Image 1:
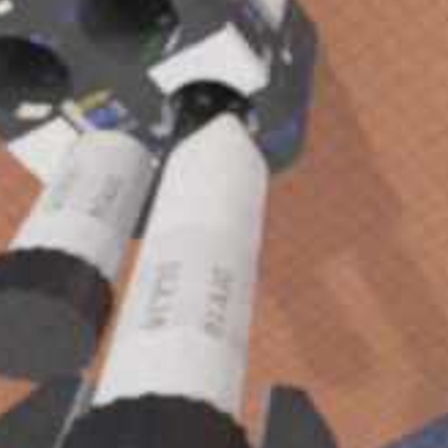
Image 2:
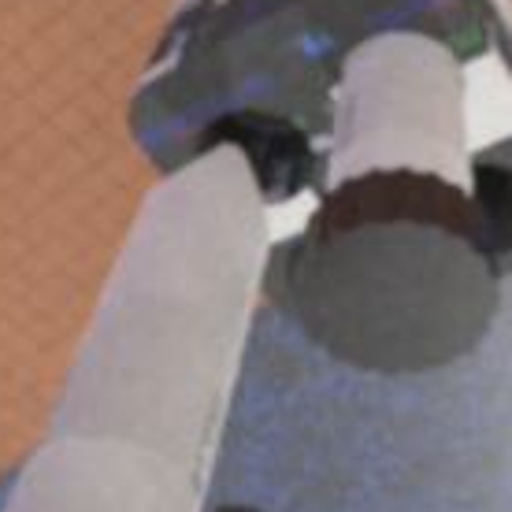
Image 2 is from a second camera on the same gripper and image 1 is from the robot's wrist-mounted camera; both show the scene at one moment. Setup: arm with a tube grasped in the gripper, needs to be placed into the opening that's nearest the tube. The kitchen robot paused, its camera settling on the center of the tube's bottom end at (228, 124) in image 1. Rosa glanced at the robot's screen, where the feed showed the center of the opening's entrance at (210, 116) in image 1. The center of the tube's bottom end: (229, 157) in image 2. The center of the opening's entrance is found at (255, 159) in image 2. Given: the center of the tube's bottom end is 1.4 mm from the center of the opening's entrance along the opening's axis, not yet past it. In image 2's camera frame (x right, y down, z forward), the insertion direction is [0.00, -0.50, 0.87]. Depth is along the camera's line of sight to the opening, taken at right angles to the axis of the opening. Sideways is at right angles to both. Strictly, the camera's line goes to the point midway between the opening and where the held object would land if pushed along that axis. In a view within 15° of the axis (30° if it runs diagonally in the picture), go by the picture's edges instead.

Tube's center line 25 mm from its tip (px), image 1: (214, 185)
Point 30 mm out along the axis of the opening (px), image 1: (185, 190)
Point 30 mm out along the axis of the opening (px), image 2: (230, 263)
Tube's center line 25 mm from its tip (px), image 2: (200, 241)
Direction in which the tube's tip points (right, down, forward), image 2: [0.05, -0.50, 0.87]
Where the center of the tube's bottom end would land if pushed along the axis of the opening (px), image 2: (231, 153)
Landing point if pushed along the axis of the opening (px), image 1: (228, 121)
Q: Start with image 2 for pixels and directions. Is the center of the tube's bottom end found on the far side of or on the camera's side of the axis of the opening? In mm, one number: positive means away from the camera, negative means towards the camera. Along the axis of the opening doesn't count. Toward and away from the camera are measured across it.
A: -0.2
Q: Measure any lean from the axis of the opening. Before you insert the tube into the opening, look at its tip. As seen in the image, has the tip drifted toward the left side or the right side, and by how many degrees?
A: The right side, 2 degrees
